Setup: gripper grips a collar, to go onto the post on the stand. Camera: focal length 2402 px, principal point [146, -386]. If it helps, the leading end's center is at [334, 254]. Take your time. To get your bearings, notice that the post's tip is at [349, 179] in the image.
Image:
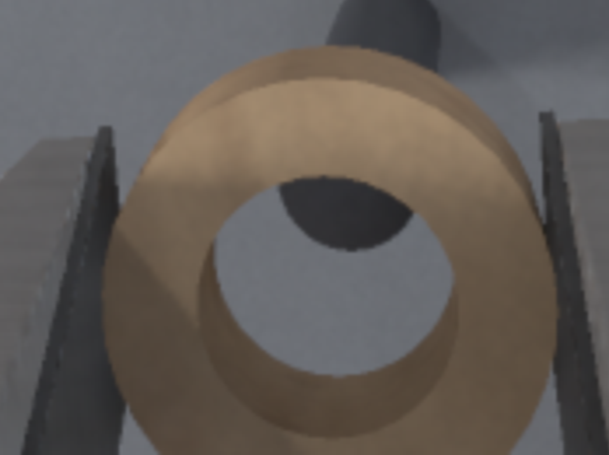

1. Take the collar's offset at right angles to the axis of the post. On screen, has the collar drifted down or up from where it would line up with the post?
Down
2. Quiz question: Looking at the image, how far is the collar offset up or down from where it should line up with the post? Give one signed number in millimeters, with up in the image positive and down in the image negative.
-1 mm
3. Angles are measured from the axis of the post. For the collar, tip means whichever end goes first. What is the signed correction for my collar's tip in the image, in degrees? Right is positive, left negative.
2°
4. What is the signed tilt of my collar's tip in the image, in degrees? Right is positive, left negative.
-2°
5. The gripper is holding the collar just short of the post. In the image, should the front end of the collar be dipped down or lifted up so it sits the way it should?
up
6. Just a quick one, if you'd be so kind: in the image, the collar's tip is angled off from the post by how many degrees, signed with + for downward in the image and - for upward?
+2°
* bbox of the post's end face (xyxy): [278, 108, 421, 251]
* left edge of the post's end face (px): [277, 177]
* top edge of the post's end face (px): [349, 108]
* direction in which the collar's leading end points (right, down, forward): [0.11, 0.02, 0.99]
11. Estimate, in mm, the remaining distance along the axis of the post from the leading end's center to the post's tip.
Hard to tell when looking along the axis: probably 5 to 22 mm. A side view would settle it.
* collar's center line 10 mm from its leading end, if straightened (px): [321, 305]
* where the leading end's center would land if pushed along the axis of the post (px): [347, 202]
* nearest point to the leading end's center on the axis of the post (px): [336, 230]
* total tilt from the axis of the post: 3 degrees
